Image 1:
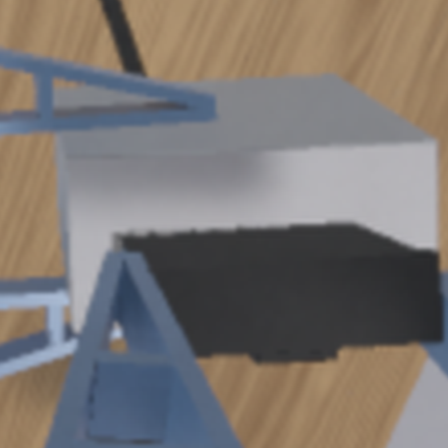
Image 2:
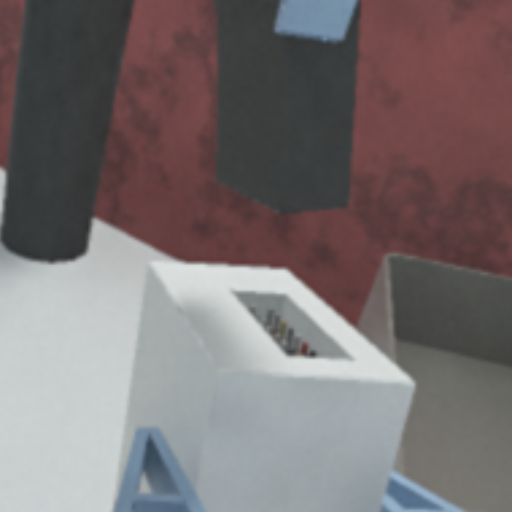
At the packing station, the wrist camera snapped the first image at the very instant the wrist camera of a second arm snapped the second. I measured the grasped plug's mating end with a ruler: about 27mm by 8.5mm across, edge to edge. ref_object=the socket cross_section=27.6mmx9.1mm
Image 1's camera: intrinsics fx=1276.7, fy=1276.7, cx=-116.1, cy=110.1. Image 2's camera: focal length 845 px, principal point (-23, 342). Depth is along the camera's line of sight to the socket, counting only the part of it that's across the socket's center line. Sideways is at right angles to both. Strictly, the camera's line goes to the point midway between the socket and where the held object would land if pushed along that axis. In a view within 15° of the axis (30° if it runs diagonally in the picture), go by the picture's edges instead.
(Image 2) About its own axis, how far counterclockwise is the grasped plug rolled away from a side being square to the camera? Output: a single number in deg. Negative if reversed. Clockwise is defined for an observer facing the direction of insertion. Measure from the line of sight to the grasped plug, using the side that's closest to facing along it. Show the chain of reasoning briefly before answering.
Across its leading end, its midline runs from (243, 196) to (306, 191)
Square to the camera, that would run from (242, 195) to (308, 193)
So it's rolled about 19° counterclockwise
So: 19
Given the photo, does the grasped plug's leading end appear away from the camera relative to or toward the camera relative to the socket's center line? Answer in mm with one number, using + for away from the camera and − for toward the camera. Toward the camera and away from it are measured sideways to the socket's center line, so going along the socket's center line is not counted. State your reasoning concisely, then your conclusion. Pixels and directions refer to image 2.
Image 2: leading end at (275, 194), socket at (286, 321)
Image 1: leading end at (237, 264), socket at (217, 260)
Let g be the gap along the axis, d the offset away from image 2's camera, and s the offset to the right in image 2
s ≈ -4.8 mm
In image 2 it looks 16.7 mm out along the axis: 0.95 g + 0.3 d + 0.01 s = 16.7
In image 1 it looks 1.9 mm across the axis (right is positive): 0.7 d - 0.71 s = 1.9
Solving: g = 18.3 mm, d = -2.2 mm
So: -2.2
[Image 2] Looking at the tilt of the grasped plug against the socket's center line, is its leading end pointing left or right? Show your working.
Leading end at (275, 194)
10 mm back along its center line: (277, 118)
If it were straight, that would be at (289, 118)
The difference has a component of 12.1 px left
At about 7.98 px/mm, that's 12.1 / 7.98 = 1.5 mm
Its back end leans asin(1.5 / 10) = 9° that way, so its leading end points right
So: Right
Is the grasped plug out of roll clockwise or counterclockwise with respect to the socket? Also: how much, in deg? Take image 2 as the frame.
Counterclockwise, 1°
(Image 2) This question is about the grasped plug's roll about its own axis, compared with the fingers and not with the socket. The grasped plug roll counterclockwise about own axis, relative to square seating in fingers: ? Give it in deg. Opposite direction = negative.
8
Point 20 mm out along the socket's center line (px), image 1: (243, 311)
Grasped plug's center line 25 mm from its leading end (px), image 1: (291, 304)
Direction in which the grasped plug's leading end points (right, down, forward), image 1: [0.06, -0.04, 1.00]
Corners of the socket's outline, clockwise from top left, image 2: (229, 290), (286, 293), (356, 360), (286, 356)
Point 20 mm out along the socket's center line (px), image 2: (315, 183)
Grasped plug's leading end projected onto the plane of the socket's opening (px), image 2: (250, 320)
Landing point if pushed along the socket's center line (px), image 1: (213, 222)
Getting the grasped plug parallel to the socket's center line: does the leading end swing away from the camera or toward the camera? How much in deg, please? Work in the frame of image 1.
Toward, 6°
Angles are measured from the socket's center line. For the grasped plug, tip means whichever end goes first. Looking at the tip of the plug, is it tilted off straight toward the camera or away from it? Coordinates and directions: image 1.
Away
